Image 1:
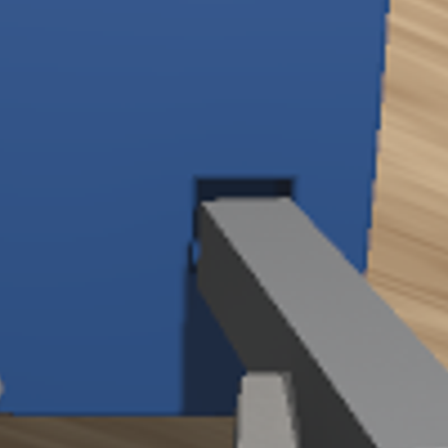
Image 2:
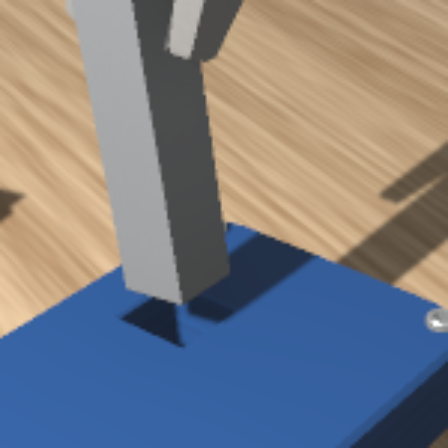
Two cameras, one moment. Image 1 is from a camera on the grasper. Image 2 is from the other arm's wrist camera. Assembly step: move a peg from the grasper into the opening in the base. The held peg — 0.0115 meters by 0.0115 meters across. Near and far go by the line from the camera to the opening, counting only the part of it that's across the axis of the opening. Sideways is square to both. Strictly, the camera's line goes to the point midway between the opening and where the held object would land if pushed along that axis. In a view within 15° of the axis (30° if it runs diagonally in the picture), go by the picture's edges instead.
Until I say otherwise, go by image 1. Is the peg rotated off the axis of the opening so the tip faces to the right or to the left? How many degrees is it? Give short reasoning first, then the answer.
Tip at [241, 241]
50 mm back along its center line: [390, 442]
If it were straight, that would be at [314, 444]
The difference has a component of 73.5 px to the right
At about 11.21 px/mm, that's 73.5 / 11.21 = 6.6 mm
Its tail end leans asin(6.6 / 50) = 8° that way, so its tip points to the left
So: Left, 8°

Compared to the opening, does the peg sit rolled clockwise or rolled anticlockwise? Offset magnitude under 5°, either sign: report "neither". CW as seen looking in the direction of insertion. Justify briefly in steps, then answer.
Across its tip, its midline runs from [201, 243] to [281, 239]
Matched to the opening, that would run from [201, 243] to [281, 239]
So it's rolled about 0°
So: neither

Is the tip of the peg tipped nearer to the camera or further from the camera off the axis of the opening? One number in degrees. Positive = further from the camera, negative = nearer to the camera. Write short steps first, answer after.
Tip at [241, 241]
50 mm back along its center line: [390, 442]
If it were straight, that would be at [314, 444]
The difference has a component of 26.6 px further from the camera
At about 9.38 px/mm, that's 26.6 / 9.38 = 2.8 mm
Its tail end leans asin(2.8 / 50) = 3° that way, so its tip points nearer to the camera
So: -3

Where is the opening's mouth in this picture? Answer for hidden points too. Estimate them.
[242, 228]

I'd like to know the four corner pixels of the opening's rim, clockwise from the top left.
[195, 180], [294, 181], [288, 274], [191, 273]

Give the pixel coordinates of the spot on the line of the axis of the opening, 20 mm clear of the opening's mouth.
[265, 287]

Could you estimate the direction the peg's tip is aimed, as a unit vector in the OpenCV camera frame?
[-0.14, -0.43, 0.89]

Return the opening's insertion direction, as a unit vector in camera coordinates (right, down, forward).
[0.00, -0.43, 0.90]

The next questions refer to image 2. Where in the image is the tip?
[179, 283]

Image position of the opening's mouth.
[178, 312]

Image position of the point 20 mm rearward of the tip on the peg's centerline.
[159, 163]

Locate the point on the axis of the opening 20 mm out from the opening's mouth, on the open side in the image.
[172, 201]

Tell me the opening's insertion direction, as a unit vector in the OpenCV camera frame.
[-0.04, 0.78, 0.62]

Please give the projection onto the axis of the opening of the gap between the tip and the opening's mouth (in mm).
6.2 mm

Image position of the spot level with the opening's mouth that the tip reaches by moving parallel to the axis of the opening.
[180, 315]

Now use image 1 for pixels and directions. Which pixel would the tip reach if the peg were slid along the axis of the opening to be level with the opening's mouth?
[235, 224]
